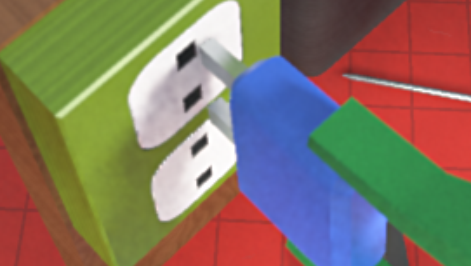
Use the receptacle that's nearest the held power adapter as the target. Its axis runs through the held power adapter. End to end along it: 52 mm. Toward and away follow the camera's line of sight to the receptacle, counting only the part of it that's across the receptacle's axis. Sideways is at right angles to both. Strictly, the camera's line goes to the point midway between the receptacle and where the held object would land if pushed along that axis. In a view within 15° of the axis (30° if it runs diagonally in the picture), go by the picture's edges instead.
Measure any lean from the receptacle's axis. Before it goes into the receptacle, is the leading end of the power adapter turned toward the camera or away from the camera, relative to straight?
away

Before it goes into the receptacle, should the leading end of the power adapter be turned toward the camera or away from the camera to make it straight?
toward

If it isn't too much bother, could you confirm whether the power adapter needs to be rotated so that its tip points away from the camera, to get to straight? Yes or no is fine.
No

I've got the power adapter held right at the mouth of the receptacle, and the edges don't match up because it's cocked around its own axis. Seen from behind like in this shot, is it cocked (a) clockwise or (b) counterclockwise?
a

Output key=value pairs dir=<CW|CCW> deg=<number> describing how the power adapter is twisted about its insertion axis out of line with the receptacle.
dir=CW deg=7

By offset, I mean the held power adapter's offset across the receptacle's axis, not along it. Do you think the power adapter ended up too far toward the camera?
No

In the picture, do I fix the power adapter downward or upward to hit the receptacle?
Fix it downward in the picture.
